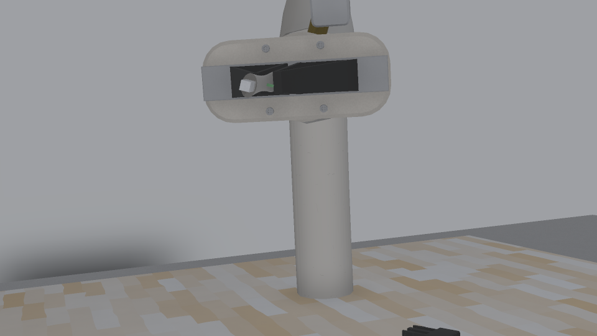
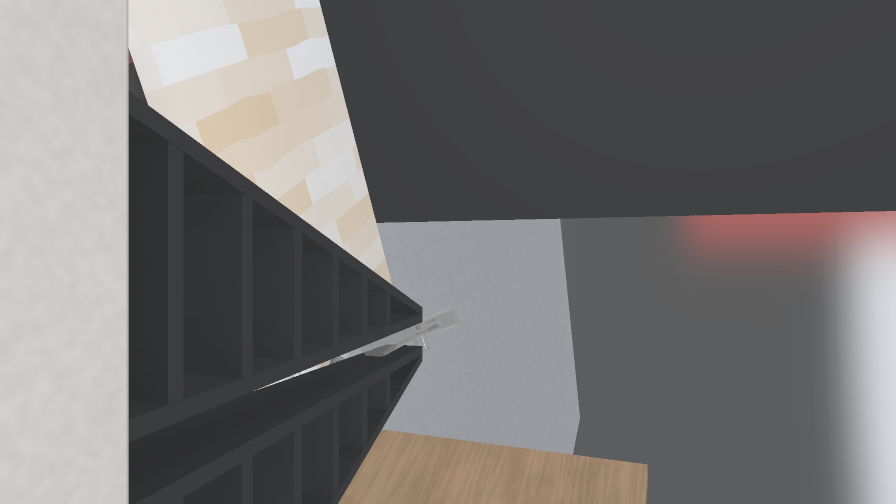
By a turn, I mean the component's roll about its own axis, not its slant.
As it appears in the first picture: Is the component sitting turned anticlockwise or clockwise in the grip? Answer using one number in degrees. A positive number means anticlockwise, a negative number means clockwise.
-17
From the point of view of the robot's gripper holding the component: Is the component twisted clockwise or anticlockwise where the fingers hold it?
Anticlockwise
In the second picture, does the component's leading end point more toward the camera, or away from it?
Away
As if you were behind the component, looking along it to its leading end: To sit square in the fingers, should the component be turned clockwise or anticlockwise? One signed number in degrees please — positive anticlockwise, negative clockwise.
-17
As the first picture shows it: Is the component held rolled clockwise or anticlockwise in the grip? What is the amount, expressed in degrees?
Clockwise, 17°
